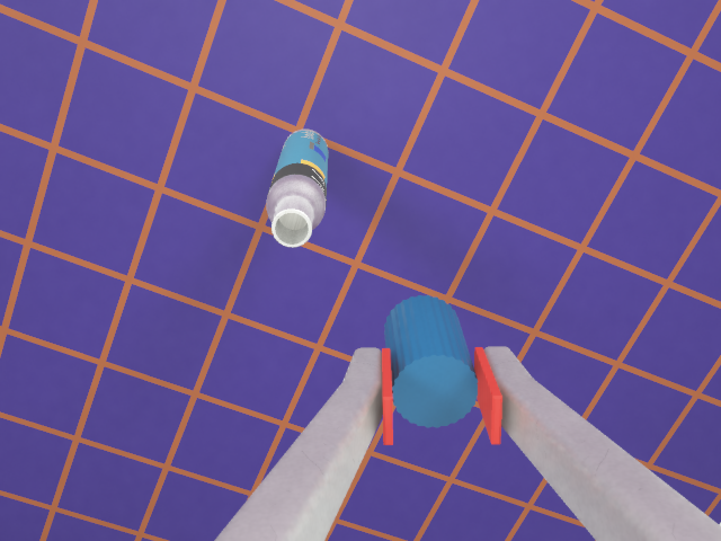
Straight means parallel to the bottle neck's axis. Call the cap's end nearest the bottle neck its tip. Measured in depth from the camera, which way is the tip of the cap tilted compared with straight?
Toward the camera
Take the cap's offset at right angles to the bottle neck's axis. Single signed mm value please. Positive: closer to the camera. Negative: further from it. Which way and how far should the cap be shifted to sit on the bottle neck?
16.5
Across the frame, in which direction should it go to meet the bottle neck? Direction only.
left
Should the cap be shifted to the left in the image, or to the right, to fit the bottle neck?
It should be shifted to the left.
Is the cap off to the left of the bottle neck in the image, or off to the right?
It's off to the right.
